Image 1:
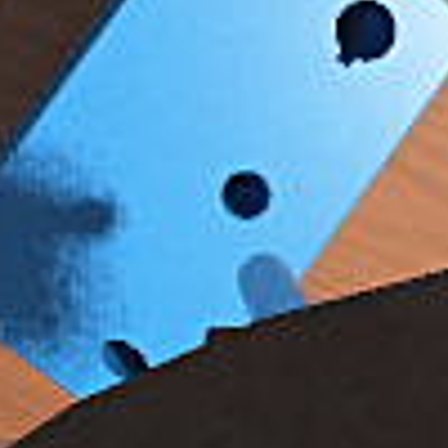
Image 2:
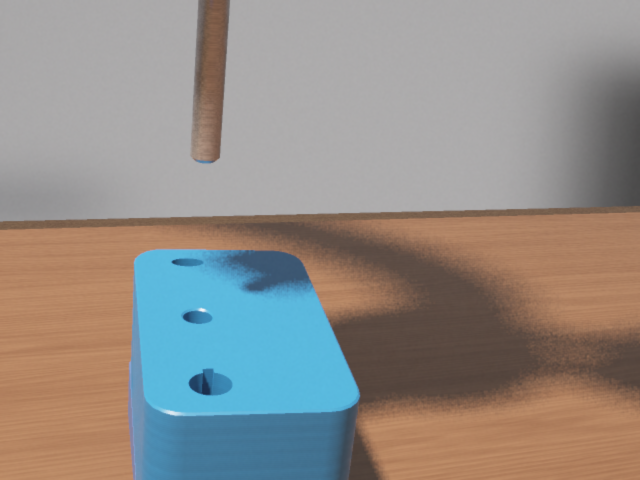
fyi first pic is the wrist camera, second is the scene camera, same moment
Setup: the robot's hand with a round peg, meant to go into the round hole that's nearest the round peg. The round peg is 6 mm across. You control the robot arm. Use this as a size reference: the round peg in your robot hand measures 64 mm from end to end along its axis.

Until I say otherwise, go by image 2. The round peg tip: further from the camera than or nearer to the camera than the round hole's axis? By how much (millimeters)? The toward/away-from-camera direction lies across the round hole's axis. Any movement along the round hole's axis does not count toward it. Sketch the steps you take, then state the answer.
Image 2: tip at (204, 160), round hole at (197, 315)
Image 1: tip at (264, 278), round hole at (245, 195)
Let g be the gap along the axis, d the offset away from image 2's camera, and s the offset to the right in image 2
s ≈ -0.5 mm
In image 2 it looks 31.1 mm out along the axis: 0.88 g + 0.47 d = 31.1
In image 1 it looks -2.7 mm across the axis (right is positive): -0.95 d - 0.3 s = -2.7
Solving: g = 33.7 mm, d = 3.0 mm
Answer: 3.0 mm further
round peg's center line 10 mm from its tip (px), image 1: (276, 303)
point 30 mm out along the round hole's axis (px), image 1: (275, 247)
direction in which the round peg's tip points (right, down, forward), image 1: [0.00, 0.01, 1.00]
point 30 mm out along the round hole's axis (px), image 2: (205, 182)
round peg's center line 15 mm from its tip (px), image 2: (209, 86)
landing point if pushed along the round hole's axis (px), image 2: (195, 309)
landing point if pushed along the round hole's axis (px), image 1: (233, 214)

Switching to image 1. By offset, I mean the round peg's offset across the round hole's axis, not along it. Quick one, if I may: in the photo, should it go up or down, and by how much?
Up, 2.5 mm

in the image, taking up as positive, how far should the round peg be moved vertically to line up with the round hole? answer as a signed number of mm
+2.5 mm
